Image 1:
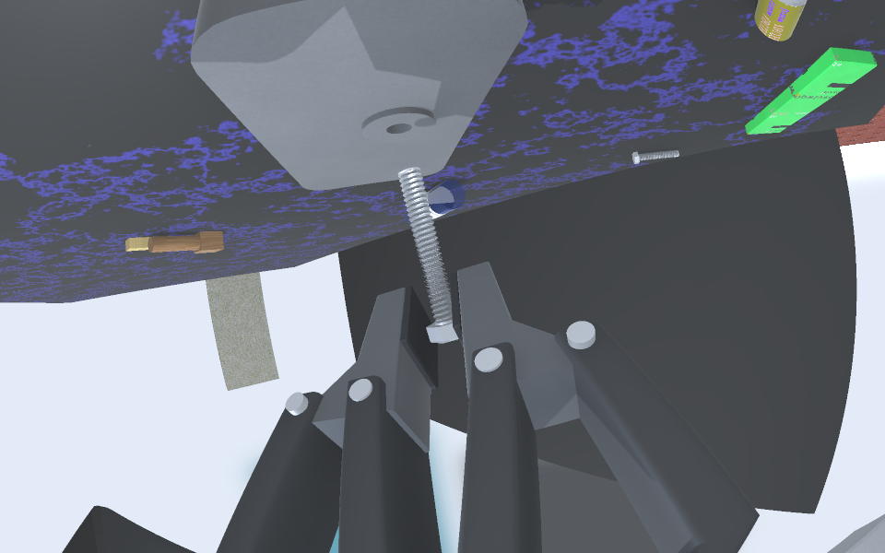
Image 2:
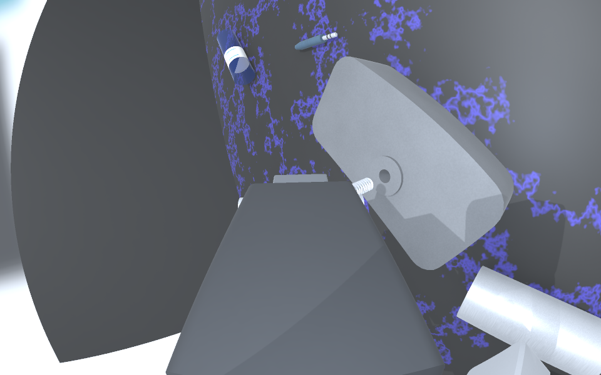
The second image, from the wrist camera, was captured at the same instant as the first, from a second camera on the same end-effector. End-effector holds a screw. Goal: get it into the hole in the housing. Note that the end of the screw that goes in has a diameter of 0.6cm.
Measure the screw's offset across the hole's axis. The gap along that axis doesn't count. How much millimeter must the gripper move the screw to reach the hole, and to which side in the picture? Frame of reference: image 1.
1 mm to the left
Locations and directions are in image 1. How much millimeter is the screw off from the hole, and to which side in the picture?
1 mm to the right
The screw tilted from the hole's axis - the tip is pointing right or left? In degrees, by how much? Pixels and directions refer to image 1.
Left, 6 deg
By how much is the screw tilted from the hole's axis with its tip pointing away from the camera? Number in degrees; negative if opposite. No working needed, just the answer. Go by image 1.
+1
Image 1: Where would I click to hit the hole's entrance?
(399, 128)
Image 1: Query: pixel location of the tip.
(409, 170)
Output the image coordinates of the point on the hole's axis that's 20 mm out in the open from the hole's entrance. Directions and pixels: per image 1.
(409, 203)
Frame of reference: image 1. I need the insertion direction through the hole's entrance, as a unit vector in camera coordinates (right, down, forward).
[-0.15, -0.99, -0.04]
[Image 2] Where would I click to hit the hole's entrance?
(384, 176)
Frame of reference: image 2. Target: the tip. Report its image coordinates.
(368, 183)
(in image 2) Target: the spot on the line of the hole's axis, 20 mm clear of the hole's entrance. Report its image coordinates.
(356, 184)
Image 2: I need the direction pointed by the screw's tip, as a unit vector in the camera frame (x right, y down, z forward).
[0.82, -0.30, 0.48]
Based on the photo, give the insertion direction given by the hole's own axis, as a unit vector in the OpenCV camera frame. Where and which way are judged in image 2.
[0.81, -0.22, 0.54]
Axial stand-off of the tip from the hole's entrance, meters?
0.012 m
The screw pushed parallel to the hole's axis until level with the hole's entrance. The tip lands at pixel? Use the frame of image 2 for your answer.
(384, 178)
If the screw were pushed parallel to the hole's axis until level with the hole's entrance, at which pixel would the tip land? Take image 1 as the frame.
(403, 127)
